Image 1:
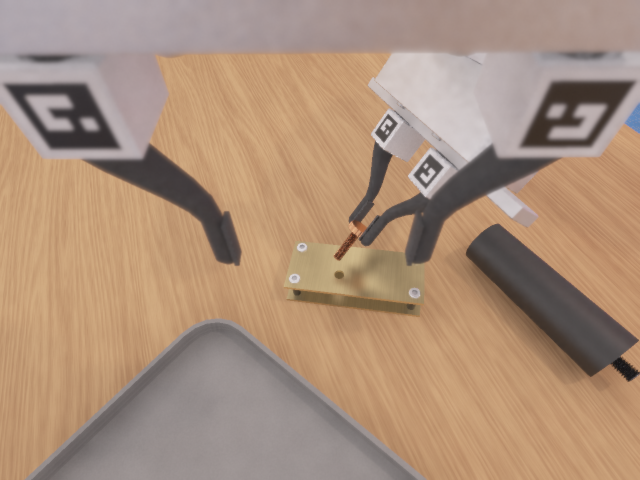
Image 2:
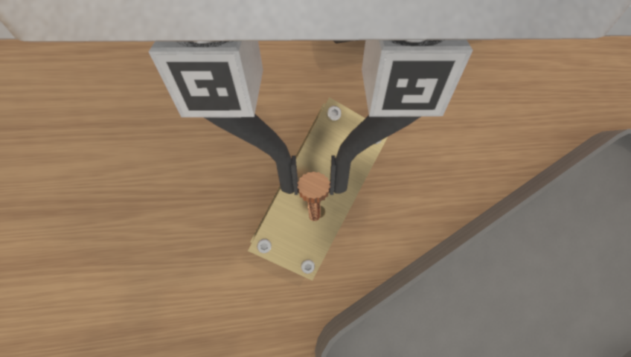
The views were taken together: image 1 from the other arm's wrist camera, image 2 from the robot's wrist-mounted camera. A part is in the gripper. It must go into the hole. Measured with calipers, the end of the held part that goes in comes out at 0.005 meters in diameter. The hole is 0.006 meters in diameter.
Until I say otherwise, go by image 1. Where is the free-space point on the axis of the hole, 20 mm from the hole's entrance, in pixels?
(338, 254)
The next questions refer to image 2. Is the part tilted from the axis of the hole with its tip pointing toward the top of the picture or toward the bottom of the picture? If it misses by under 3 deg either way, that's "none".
Down
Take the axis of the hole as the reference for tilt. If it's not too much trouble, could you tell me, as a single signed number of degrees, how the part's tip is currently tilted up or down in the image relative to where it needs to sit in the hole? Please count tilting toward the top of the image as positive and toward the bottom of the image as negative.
-40°
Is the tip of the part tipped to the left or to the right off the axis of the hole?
Right
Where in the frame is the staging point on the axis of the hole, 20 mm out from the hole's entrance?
(327, 220)
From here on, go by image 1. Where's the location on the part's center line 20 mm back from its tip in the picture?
(356, 232)
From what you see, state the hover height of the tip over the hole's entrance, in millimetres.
11.5 mm
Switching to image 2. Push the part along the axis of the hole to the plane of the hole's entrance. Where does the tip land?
(310, 211)
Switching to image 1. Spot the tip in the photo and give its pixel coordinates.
(336, 258)
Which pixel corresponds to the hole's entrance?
(339, 274)
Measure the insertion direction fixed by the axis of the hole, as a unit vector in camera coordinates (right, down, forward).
[0.04, 0.60, 0.80]
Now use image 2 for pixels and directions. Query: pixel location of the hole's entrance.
(319, 211)
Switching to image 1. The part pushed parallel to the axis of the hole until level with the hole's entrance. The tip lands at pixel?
(337, 269)
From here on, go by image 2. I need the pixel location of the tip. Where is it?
(314, 216)
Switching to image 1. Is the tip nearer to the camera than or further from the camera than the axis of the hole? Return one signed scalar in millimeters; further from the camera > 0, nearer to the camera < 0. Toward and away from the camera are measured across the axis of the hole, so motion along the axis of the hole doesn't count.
3.9
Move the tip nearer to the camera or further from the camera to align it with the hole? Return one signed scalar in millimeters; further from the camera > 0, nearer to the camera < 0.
-3.9
